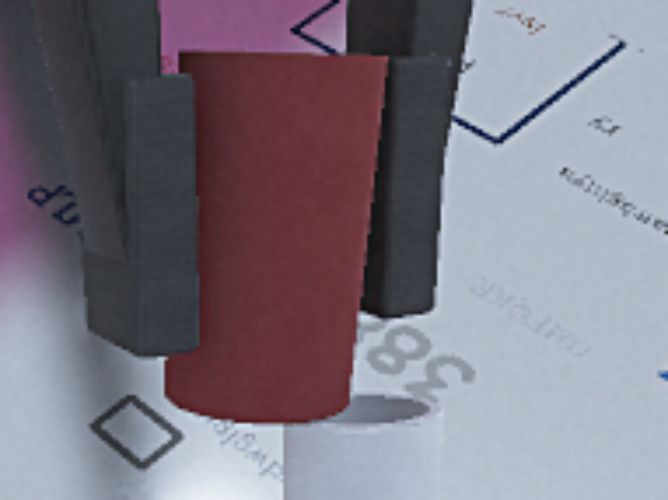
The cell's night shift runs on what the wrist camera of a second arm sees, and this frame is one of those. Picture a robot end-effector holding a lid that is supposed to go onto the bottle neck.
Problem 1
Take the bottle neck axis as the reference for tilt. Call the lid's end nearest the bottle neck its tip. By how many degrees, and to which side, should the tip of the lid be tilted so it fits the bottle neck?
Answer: 6° to the right

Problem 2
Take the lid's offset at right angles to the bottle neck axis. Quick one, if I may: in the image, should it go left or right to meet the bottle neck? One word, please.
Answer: right

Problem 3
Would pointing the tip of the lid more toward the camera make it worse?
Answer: No

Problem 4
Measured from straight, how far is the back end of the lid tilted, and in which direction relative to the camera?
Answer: 3°, toward the camera
